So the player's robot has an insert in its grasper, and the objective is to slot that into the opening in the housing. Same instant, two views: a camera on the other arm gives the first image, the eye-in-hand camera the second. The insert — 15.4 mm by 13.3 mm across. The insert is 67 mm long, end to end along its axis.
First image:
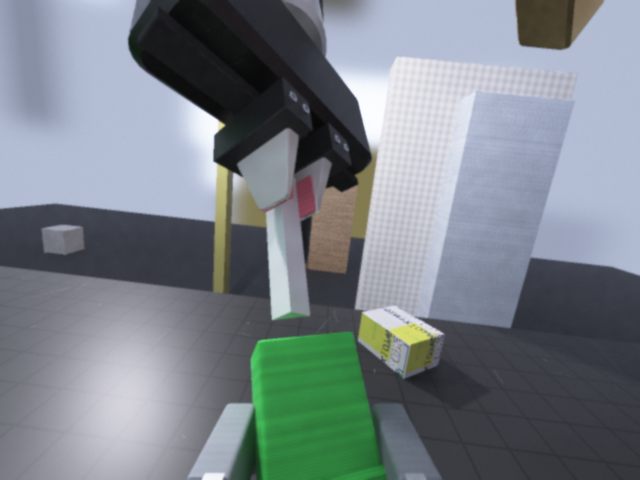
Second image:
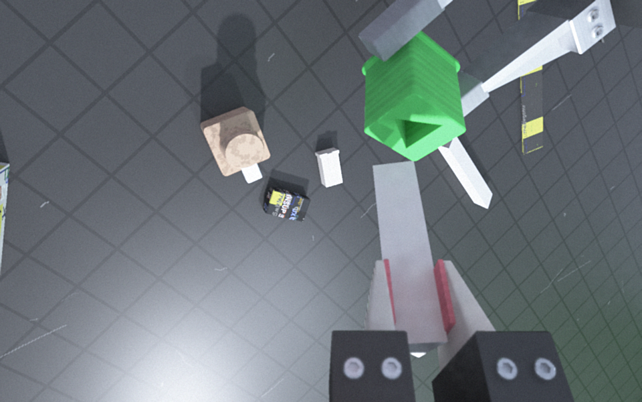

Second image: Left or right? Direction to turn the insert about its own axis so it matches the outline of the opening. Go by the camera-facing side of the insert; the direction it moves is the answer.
right
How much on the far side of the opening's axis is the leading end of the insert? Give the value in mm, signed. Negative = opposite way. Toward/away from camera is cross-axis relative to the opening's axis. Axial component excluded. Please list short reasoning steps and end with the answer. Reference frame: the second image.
The second image: tip at (393, 170), opening at (414, 131)
The first image: tip at (291, 315), opening at (298, 346)
Let g be the gap along the axis, d the offset away from the second image's camera, and s the offset to the right in the second image
s ≈ -8.6 mm
In the second image it looks 14.3 mm out along the axis: 0.75 g + 0.66 d + 0.02 s = 14.3
In the first image it looks 11.4 mm out along the axis: 0.98 g - 0.09 d + 0.17 s = 11.4
Solving: g = 13.7 mm, d = 6.4 mm
Answer: 6.4
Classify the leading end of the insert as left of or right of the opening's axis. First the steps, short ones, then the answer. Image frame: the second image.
Tip at (393, 170), opening at (414, 131)
Gap along the axis ≈ 13.7 mm
Pushed straight in, it lands at (392, 143)
Its miss has a component of 22.2 px left
Scale that way ≈ 2.57 px/mm
Offset = 22.2 / 2.57 = 8.6 mm
Answer: left
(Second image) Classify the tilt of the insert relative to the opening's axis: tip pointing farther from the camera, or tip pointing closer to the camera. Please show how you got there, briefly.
Tip at (393, 170)
50 mm back along its center line: (410, 290)
If it were straight, that would be at (397, 296)
The difference has a component of 4.8 px closer to the camera
At about 1.04 px/mm, that's 4.8 / 1.04 = 4.6 mm
Its rear end leans asin(4.6 / 50) = 5° that way, so its tip points farther from the camera
Answer: farther
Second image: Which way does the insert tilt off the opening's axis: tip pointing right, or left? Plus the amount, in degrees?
left, 5 deg
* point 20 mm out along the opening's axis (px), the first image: (291, 290)
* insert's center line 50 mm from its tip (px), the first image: (282, 205)
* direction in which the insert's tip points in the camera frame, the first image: [0.11, 0.91, -0.39]
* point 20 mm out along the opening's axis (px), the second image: (417, 173)
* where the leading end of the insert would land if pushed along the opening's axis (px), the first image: (295, 352)
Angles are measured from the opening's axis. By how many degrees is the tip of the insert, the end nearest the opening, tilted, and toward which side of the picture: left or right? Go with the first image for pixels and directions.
2° to the left
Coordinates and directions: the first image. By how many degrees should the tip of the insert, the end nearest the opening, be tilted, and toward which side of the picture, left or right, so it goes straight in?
2° to the right
